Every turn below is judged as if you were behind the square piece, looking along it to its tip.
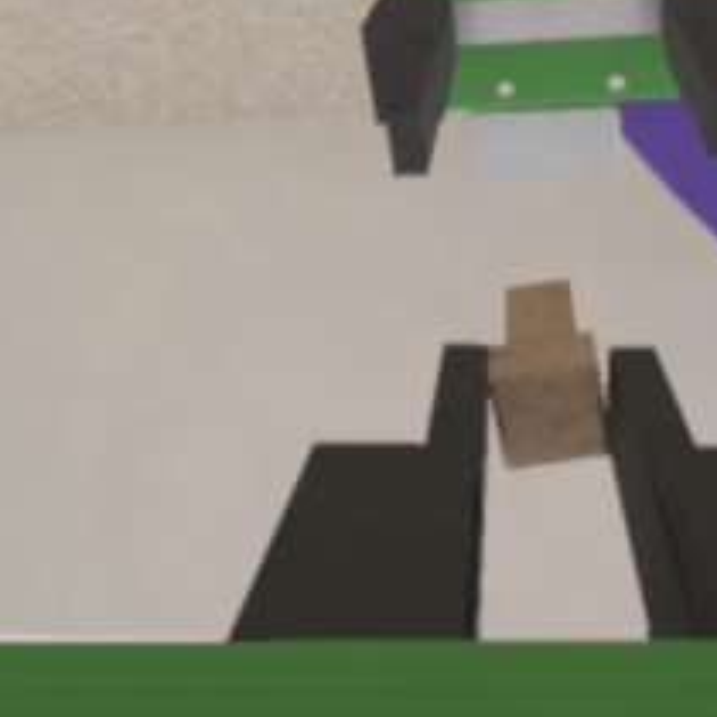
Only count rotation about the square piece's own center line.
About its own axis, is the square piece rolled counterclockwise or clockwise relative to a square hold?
Counterclockwise
